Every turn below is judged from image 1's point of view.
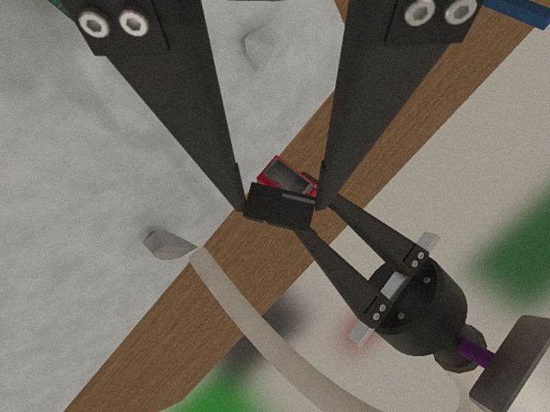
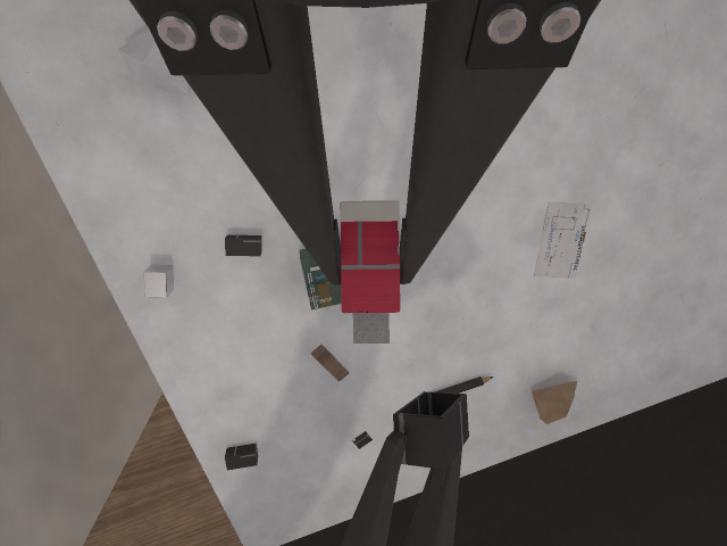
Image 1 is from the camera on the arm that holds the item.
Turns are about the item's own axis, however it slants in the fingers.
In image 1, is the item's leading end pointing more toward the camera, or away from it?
away
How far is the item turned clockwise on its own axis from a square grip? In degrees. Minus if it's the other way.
+15
